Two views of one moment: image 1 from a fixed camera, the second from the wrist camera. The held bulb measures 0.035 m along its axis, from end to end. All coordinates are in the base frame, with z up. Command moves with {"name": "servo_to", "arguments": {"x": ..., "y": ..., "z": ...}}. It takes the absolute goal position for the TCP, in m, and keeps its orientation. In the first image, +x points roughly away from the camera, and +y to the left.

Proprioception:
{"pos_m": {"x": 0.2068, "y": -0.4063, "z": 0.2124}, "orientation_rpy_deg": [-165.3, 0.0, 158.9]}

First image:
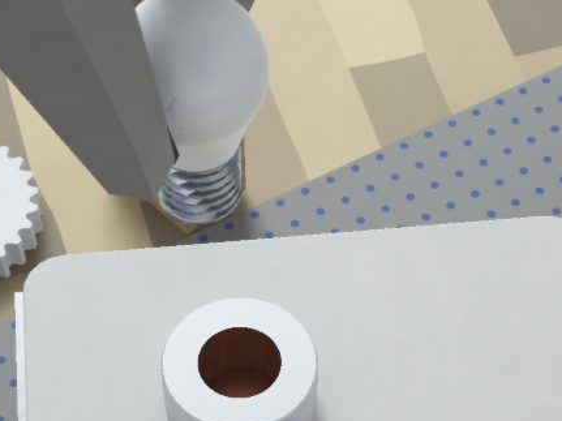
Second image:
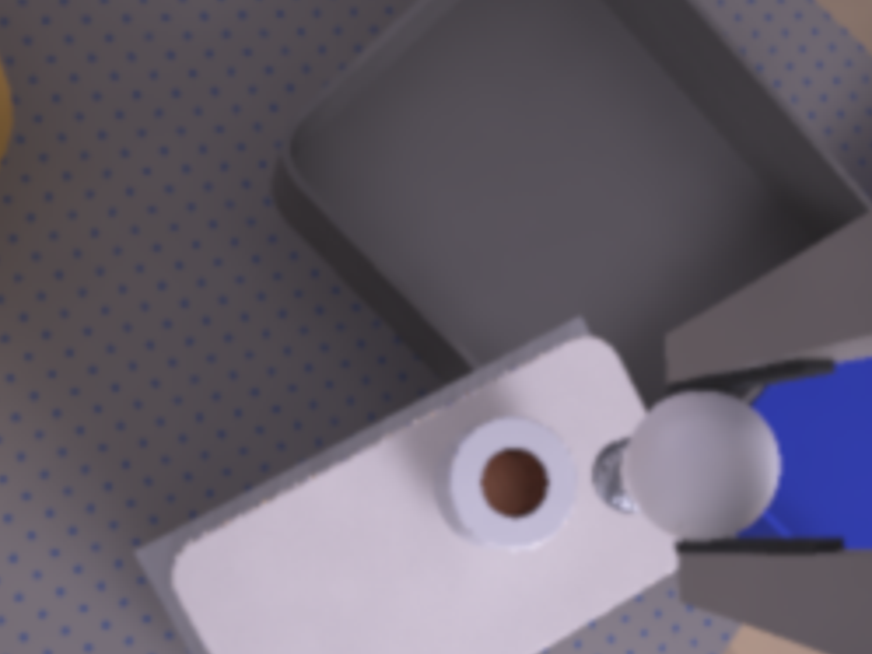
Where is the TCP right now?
{"x": 0.2068, "y": -0.4063, "z": 0.2124}

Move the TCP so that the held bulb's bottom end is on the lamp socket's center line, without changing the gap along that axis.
{"name": "servo_to", "arguments": {"x": 0.2041, "y": -0.4108, "z": 0.2124}}
